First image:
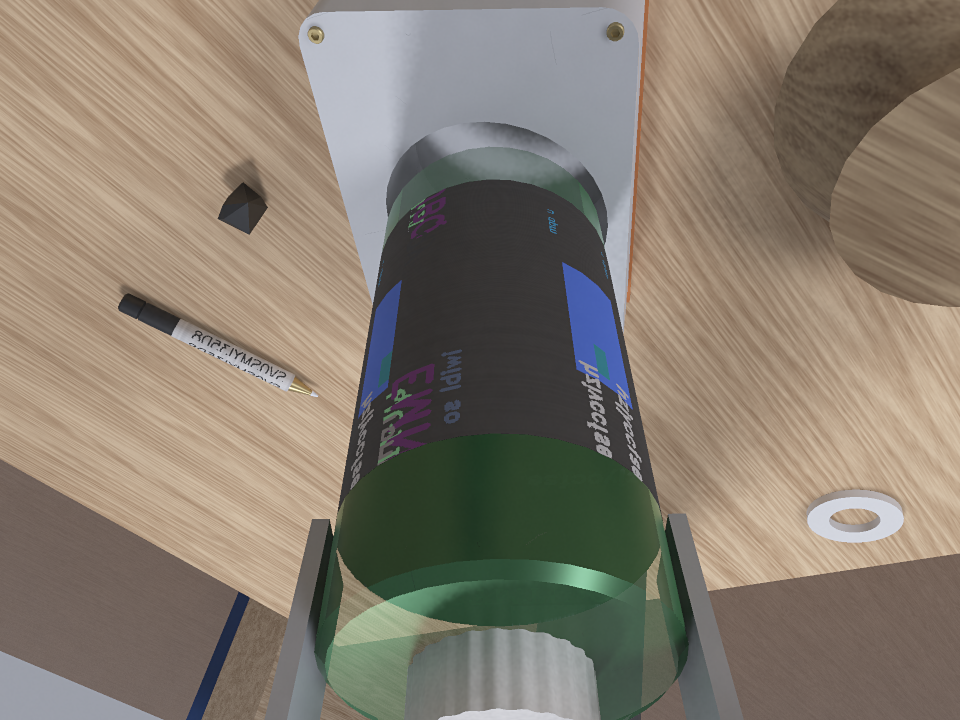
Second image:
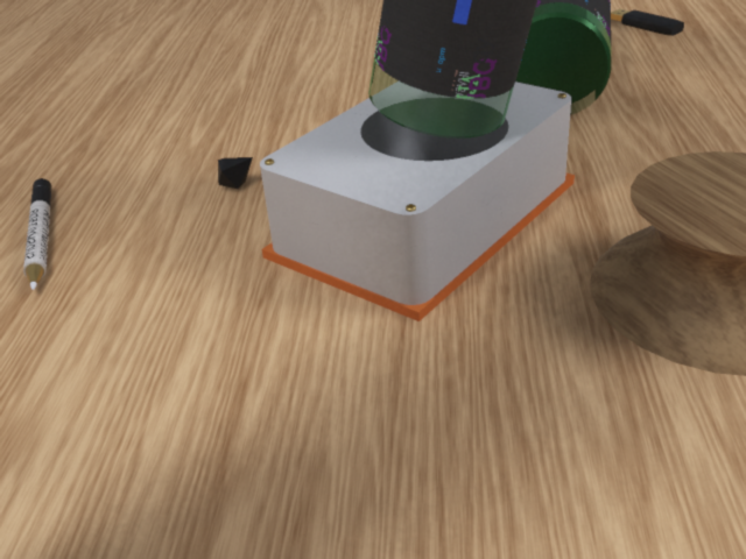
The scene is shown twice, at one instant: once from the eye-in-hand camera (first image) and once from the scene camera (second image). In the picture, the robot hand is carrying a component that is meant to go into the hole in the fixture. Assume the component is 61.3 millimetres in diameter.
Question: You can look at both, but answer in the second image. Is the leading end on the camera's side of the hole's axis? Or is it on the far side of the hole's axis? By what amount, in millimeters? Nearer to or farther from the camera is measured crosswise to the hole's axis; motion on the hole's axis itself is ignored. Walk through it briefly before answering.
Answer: The second image: leading end at (436, 106), hole at (434, 127)
The first image: leading end at (492, 242), hole at (494, 221)
Let g be the gap along the axis, d the offset away from the second image's camera, and s the offset to the right in the second image
s ≈ 1.2 mm
In the second image it looks 8.8 mm out along the axis: 0.91 g + 0.42 d = 8.8
In the first image it looks 1.0 mm across the axis (right is positive): -0.79 d + 0.62 s = 1.0
Solving: g = 9.8 mm, d = -0.3 mm
Final answer: 0.3 mm to the camera's side

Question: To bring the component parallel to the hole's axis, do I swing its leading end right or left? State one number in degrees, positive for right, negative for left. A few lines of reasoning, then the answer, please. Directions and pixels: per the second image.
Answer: Leading end at (436, 106)
30 mm back along its center line: (450, 41)
If it were straight, that would be at (434, 40)
The difference has a component of 15.6 px right
At about 2.39 px/mm, that's 15.6 / 2.39 = 6.5 mm
Its back end leans asin(6.5 / 30) = 13° that way, so its leading end points left
Final answer: 13

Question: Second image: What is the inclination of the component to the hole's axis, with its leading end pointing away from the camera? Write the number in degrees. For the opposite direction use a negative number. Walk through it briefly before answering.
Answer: Leading end at (436, 106)
30 mm back along its center line: (450, 41)
If it were straight, that would be at (434, 40)
The difference has a component of 0.6 px towards the camera
At about 0.82 px/mm, that's 0.6 / 0.82 = 0.7 mm
Its back end leans asin(0.7 / 30) = 1° that way, so its leading end points away from the camera
Final answer: 1

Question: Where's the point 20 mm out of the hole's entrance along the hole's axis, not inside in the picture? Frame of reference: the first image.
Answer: (482, 266)

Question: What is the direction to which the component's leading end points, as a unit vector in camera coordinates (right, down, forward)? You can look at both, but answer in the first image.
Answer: [0.00, -0.67, 0.74]

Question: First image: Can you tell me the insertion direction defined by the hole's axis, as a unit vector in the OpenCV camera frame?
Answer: [0.18, -0.74, 0.64]

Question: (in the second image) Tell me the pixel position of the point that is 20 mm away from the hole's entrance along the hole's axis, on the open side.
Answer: (433, 84)

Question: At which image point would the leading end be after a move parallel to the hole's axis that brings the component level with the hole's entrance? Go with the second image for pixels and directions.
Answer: (436, 127)

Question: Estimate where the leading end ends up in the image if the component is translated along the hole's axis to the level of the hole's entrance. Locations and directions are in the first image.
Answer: (498, 221)
